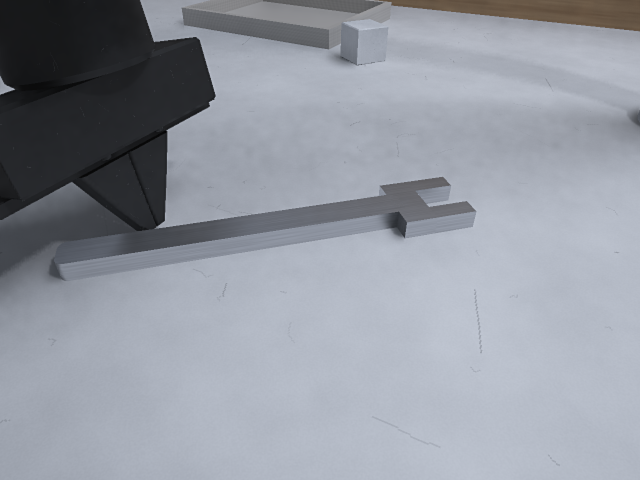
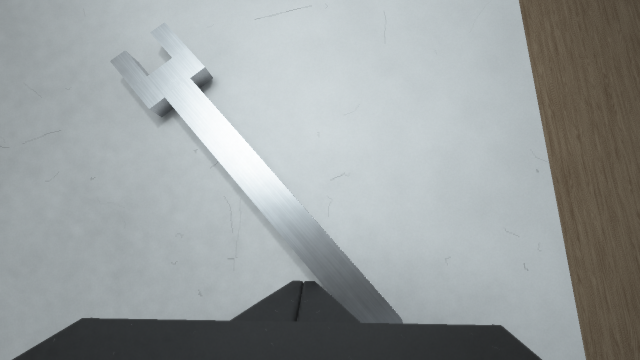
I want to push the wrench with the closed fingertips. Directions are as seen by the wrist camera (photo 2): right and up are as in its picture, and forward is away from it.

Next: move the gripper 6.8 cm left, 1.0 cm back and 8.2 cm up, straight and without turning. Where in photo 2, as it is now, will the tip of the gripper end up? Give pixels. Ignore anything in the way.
(154, 122)

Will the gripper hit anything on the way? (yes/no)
no

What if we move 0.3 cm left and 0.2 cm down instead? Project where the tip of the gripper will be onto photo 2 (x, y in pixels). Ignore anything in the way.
(296, 294)
